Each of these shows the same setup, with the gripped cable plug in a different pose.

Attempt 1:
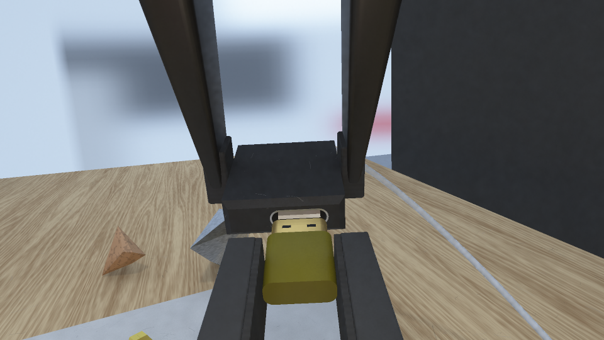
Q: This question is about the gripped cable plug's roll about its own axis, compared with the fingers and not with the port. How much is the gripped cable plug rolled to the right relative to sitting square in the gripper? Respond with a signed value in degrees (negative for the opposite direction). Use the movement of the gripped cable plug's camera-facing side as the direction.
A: 0

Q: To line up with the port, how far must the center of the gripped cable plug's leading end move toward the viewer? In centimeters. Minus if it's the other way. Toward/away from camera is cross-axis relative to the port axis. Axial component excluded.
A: 0.00

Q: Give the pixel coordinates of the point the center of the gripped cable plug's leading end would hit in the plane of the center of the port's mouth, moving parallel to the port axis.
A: x=299, y=217

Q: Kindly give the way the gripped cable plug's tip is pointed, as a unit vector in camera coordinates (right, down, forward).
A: [-0.01, -0.46, 0.89]

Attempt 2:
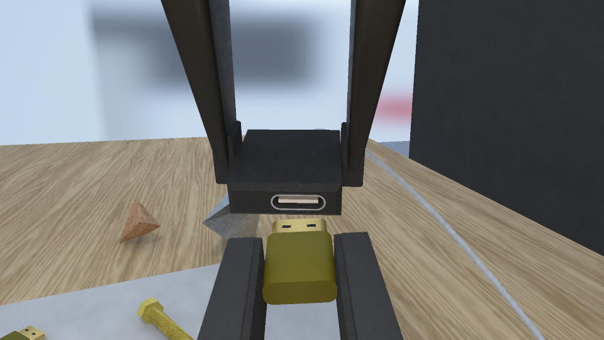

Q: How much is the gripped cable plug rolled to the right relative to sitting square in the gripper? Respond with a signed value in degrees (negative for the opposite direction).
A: 0

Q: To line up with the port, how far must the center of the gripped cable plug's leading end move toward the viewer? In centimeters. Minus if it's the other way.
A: -0.13

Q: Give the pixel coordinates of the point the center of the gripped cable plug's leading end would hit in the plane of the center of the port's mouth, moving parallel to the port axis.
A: x=301, y=199

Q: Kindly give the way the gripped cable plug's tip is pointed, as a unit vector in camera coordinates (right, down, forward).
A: [-0.01, -0.46, 0.89]

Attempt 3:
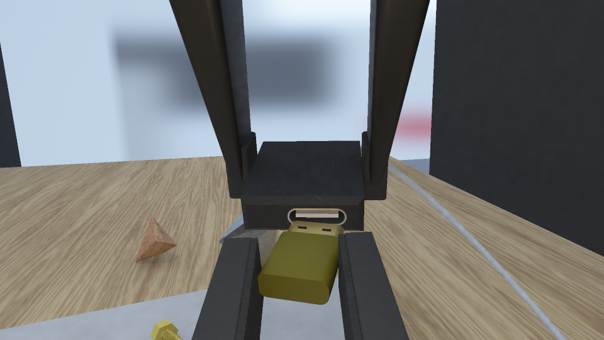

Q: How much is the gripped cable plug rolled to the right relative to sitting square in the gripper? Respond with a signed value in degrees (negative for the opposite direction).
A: 1

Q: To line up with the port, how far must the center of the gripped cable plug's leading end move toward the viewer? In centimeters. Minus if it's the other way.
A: 0.23

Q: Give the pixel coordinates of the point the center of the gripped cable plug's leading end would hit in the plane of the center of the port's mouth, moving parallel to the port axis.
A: x=317, y=222

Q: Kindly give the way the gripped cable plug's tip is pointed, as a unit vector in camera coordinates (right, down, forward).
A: [0.25, -0.39, 0.89]

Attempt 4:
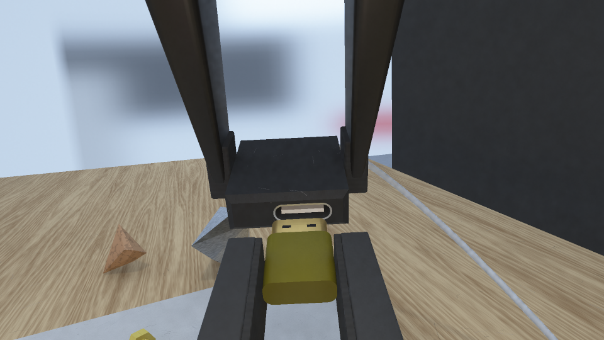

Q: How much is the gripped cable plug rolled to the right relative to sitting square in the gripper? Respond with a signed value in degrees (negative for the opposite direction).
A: 0

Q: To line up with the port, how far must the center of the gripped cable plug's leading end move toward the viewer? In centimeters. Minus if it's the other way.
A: 0.20

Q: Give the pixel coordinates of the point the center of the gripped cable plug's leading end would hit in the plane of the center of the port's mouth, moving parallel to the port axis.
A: x=299, y=216

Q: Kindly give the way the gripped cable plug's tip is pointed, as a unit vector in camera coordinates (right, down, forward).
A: [-0.01, -0.46, 0.89]

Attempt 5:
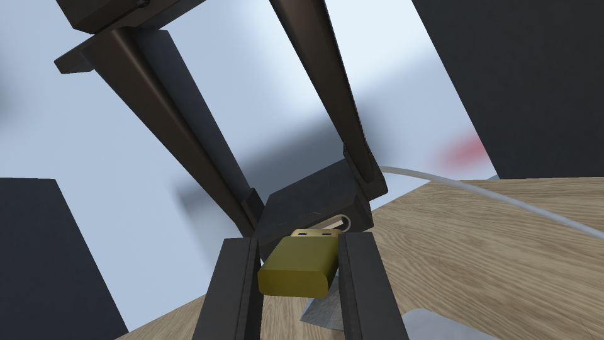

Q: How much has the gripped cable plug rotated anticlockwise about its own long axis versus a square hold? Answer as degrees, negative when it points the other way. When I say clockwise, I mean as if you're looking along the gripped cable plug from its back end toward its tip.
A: 3

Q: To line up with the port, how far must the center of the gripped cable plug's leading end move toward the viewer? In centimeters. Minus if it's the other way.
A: -0.05

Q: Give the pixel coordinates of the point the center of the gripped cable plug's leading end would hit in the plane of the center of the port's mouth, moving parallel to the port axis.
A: x=318, y=229

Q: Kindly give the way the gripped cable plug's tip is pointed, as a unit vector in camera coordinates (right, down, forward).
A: [0.26, -0.26, 0.93]

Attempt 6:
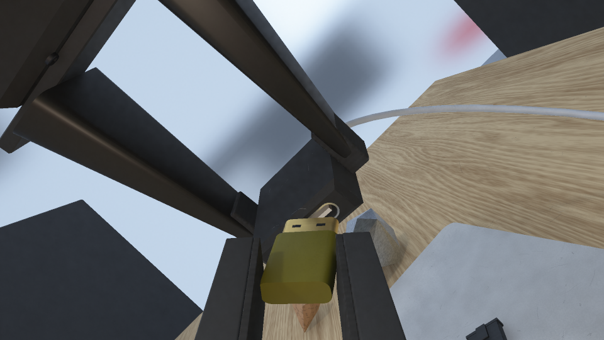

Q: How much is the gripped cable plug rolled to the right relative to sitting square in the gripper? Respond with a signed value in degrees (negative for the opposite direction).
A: -8

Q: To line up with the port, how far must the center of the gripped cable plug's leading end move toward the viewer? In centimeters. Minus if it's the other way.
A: -0.13

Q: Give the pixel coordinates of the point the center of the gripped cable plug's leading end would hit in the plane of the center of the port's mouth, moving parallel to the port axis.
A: x=311, y=220

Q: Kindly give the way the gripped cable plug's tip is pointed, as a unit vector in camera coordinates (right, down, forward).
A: [0.17, -0.48, 0.86]

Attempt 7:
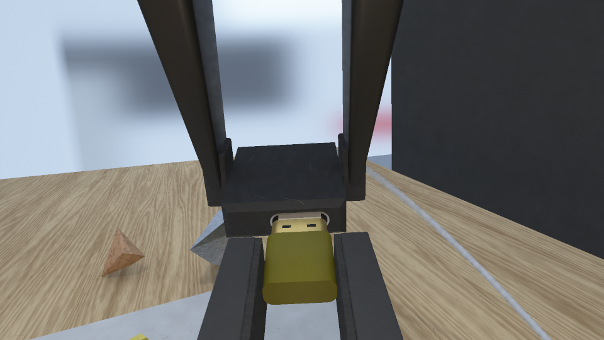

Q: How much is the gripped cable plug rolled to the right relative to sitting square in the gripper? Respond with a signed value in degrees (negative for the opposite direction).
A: 0

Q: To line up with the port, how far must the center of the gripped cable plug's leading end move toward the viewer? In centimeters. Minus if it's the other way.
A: -0.01

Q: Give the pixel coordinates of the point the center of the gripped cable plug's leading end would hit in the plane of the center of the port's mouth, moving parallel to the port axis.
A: x=299, y=220

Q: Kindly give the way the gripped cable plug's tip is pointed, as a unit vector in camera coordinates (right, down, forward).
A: [-0.01, -0.46, 0.89]

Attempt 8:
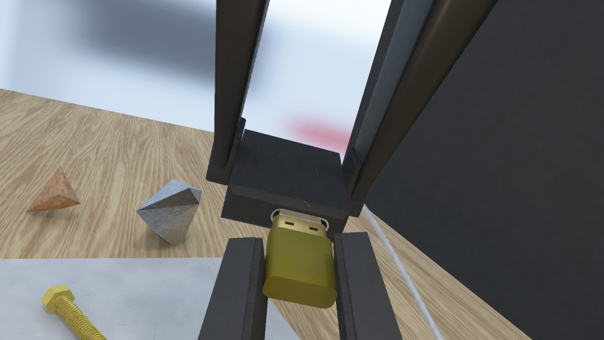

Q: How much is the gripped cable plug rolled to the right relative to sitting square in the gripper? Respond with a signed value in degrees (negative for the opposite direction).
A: 19

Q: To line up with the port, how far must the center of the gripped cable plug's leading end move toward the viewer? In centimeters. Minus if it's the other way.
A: 0.00

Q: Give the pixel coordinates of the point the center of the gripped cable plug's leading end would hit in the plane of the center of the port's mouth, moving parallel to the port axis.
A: x=299, y=221

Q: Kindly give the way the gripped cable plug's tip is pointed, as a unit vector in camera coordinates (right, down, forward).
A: [-0.01, -0.46, 0.89]
